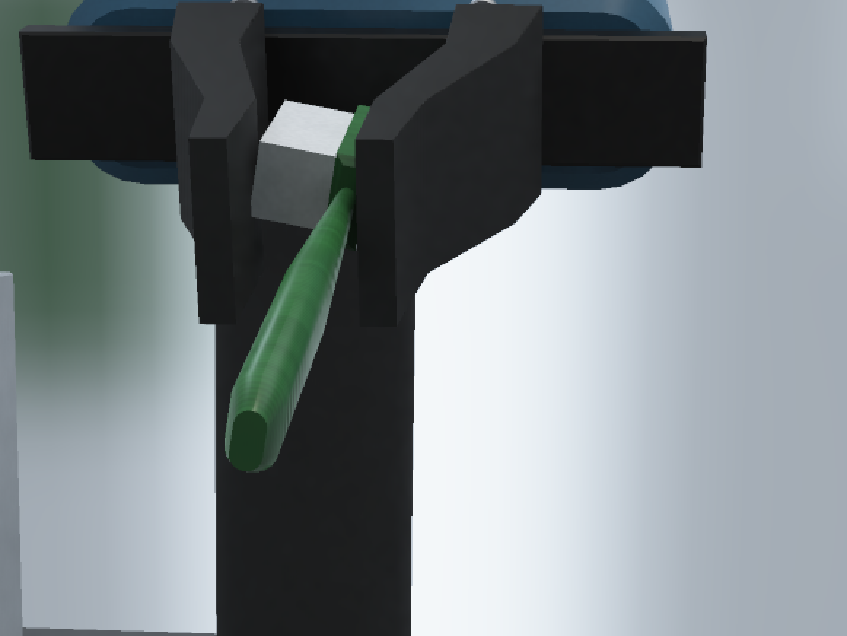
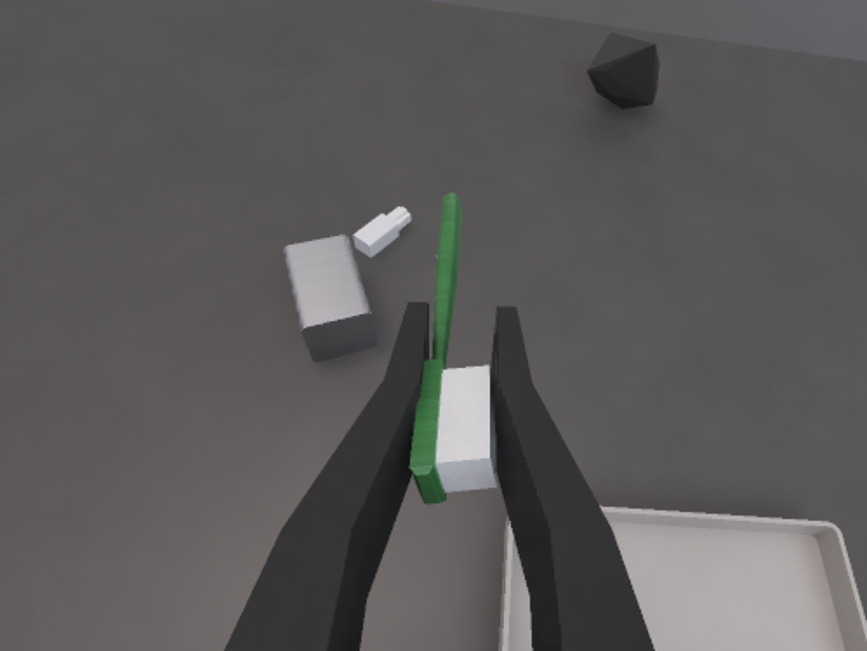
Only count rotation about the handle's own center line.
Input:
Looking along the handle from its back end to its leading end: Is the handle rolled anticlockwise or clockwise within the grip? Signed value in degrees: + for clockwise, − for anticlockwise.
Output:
-11
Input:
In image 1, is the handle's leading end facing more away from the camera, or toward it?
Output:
toward
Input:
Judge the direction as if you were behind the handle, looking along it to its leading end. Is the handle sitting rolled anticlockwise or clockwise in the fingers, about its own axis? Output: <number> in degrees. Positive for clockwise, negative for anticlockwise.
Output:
-11
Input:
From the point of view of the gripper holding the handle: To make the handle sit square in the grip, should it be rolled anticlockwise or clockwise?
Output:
clockwise
